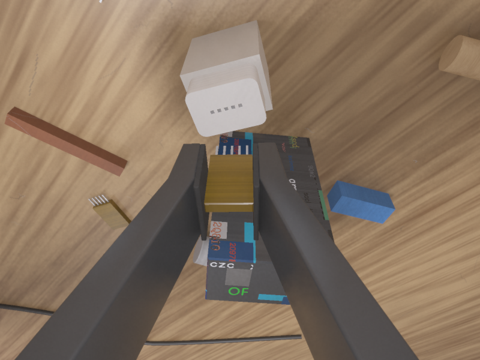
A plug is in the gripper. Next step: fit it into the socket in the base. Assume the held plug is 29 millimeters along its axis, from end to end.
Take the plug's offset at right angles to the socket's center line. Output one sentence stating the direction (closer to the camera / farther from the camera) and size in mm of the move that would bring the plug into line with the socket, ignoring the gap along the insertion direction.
Move it 8.8 mm closer to the camera.
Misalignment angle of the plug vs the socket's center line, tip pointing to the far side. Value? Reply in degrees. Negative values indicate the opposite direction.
0
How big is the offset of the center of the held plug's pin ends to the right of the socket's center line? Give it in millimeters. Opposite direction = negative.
3.0
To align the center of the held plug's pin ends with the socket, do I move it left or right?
Left
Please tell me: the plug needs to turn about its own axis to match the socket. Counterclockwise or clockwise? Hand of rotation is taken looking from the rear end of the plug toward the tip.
Counterclockwise
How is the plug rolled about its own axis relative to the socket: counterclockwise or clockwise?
Clockwise
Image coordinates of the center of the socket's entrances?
[226, 109]
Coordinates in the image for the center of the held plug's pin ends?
[232, 146]
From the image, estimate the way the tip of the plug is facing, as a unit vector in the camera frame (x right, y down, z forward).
[0.01, -0.66, 0.75]
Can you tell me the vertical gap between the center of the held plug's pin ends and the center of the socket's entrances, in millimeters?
9.7 mm
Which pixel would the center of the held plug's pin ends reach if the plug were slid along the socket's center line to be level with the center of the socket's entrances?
[233, 131]
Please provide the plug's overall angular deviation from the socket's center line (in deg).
0 deg
